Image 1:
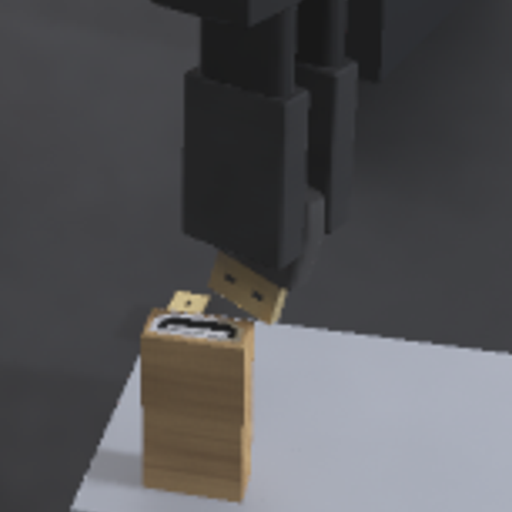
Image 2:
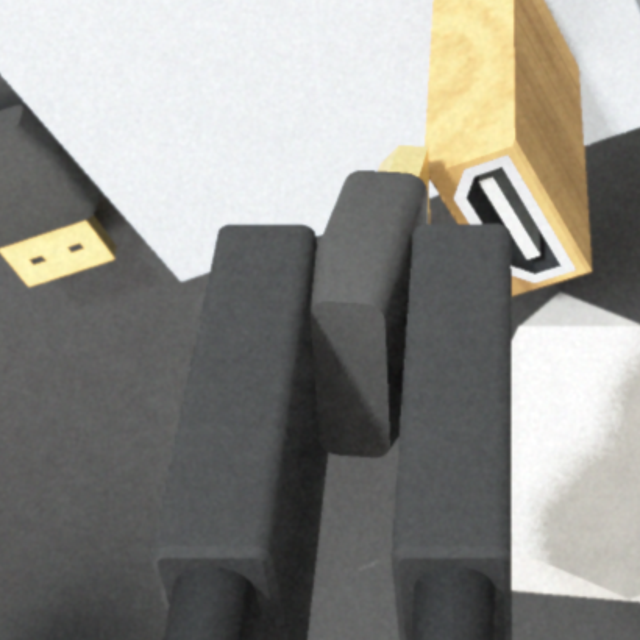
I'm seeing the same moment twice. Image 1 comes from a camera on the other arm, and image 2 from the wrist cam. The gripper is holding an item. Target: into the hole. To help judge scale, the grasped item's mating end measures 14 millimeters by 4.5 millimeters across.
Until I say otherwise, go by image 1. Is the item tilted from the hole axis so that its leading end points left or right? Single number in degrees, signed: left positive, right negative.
+14
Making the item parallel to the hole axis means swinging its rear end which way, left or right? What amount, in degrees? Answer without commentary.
left, 14°
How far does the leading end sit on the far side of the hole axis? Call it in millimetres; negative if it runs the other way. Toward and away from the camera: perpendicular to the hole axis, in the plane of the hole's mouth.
+5.9
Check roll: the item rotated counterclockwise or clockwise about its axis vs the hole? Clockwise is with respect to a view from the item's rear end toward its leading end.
clockwise
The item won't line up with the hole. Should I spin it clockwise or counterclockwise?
Spin it 24° counterclockwise.
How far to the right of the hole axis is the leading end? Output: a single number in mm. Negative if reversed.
+8.4
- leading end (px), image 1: (244, 302)
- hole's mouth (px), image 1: (197, 326)
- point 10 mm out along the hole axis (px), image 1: (198, 278)
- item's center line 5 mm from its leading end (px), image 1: (251, 280)
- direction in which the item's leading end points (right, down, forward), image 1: [-0.22, 0.89, 0.41]
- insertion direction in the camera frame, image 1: [0.02, 0.93, 0.36]
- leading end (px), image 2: (406, 210)
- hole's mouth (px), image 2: (510, 225)
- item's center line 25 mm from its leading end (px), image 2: (354, 371)
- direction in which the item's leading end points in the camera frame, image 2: [0.10, -0.53, 0.84]
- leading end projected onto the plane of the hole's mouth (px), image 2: (406, 198)
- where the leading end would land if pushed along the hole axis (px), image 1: (244, 310)
